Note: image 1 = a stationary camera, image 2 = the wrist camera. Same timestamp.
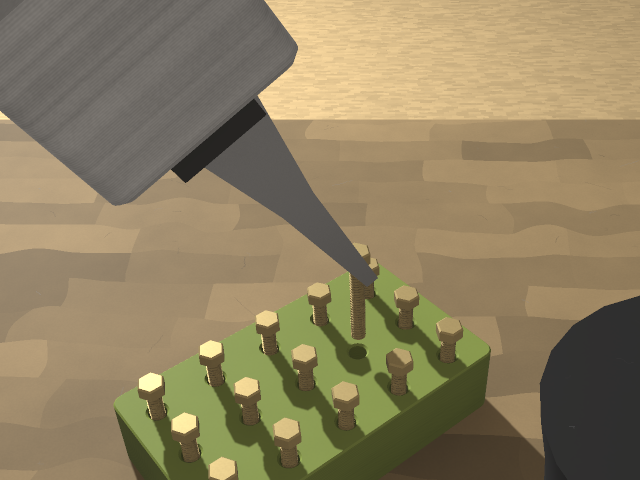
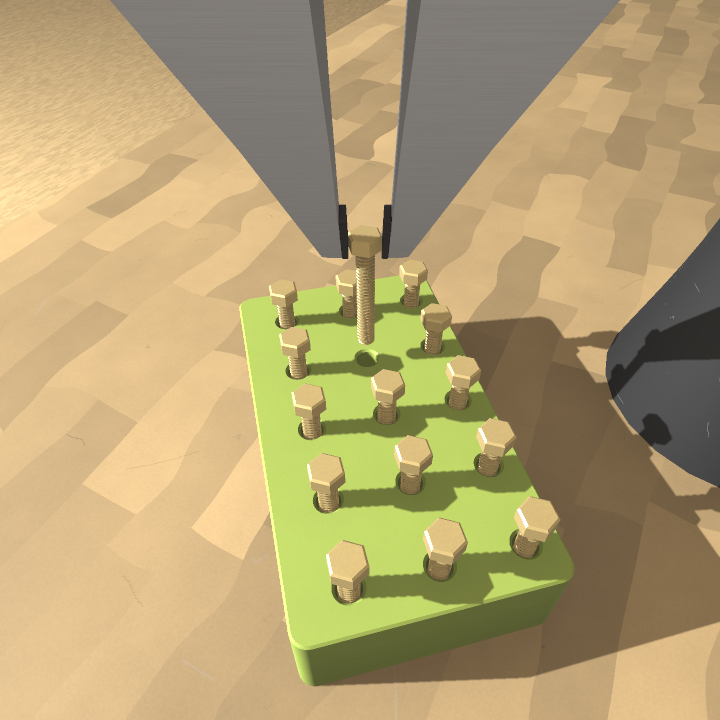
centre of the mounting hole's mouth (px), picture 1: [357, 351]
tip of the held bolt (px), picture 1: [358, 335]
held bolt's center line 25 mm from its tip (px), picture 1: [357, 287]
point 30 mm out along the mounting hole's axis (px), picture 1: [356, 296]
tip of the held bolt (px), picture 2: [366, 339]
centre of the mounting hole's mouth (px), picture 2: [366, 357]
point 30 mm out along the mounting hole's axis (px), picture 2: [367, 292]
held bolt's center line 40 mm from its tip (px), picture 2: [365, 242]
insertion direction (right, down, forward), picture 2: [0.00, 0.70, 0.72]
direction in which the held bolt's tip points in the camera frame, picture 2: [0.01, 0.70, 0.72]
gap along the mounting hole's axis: 9 mm
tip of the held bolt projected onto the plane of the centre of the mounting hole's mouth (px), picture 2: [366, 356]
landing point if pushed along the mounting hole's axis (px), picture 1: [358, 350]
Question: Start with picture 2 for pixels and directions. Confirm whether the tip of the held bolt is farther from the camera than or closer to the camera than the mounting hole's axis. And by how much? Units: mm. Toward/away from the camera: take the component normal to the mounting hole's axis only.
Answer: farther, 1 mm
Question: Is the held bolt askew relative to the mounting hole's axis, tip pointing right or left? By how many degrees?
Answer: right, 1°
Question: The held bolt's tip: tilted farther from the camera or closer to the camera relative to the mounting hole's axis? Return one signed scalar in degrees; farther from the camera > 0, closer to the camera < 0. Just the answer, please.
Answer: 0
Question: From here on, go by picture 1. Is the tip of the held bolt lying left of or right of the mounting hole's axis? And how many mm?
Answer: 0 mm
